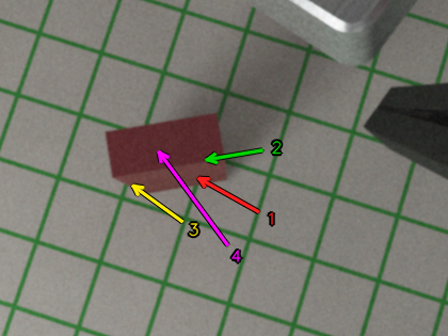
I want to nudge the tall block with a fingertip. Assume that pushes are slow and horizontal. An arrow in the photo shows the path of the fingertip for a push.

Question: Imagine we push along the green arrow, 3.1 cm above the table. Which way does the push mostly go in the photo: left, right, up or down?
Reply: left

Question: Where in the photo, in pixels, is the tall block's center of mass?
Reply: (175, 159)

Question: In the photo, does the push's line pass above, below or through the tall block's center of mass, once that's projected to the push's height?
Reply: Through it

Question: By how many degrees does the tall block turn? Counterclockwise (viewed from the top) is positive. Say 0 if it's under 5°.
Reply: 0
